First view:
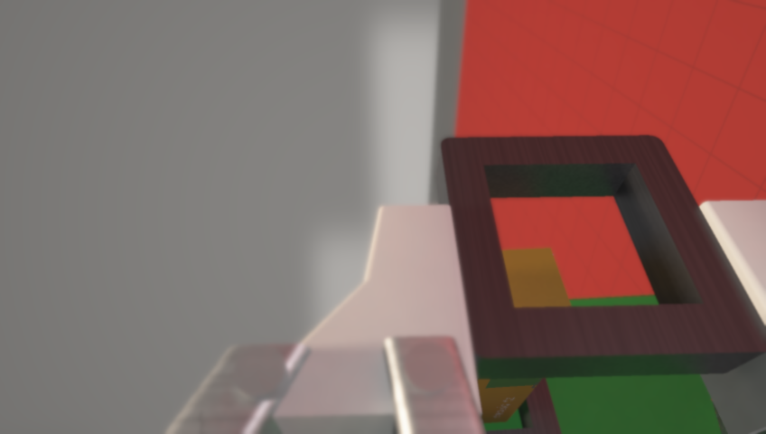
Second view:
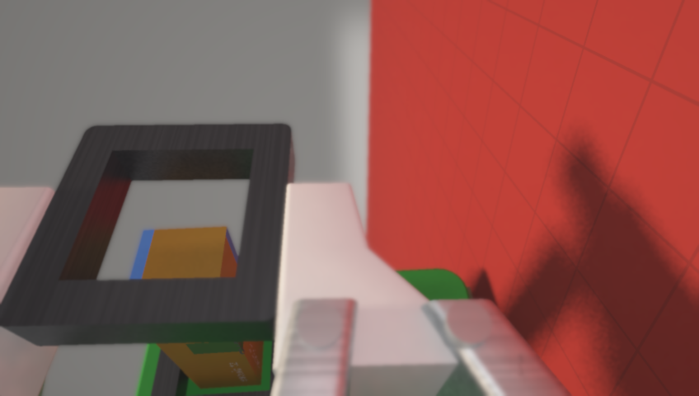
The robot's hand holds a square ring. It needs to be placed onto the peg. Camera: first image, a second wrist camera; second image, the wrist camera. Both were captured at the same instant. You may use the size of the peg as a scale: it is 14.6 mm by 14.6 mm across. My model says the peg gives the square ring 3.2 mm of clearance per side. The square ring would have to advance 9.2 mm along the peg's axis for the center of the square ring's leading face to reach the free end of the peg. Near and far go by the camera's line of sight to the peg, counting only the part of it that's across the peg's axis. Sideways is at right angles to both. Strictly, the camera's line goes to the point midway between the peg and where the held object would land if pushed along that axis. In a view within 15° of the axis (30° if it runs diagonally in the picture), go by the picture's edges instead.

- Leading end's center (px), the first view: (562, 258)
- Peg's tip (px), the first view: (517, 289)
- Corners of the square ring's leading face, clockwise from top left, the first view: (433, 171), (636, 169), (735, 374), (460, 380)
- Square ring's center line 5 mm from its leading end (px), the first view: (575, 237)
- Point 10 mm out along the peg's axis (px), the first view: (535, 252)
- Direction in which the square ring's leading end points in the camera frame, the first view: [-0.01, 0.60, 0.80]
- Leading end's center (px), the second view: (183, 235)
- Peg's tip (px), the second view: (177, 264)
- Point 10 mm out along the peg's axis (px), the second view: (156, 230)
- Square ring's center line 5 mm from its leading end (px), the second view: (172, 216)
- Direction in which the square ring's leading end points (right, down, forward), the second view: [-0.01, 0.60, 0.80]
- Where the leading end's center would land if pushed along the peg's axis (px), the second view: (199, 265)
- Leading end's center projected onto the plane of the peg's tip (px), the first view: (542, 291)
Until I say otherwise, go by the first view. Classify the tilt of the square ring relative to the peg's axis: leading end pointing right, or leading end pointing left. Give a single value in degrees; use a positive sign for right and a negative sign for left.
-1
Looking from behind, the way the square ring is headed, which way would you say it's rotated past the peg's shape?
Clockwise.
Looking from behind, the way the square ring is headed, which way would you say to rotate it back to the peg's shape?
Counterclockwise.
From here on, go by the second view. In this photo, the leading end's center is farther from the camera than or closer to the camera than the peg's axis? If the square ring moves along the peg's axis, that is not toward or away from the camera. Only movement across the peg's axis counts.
Closer
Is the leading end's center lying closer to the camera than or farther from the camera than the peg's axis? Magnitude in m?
0.002 m closer
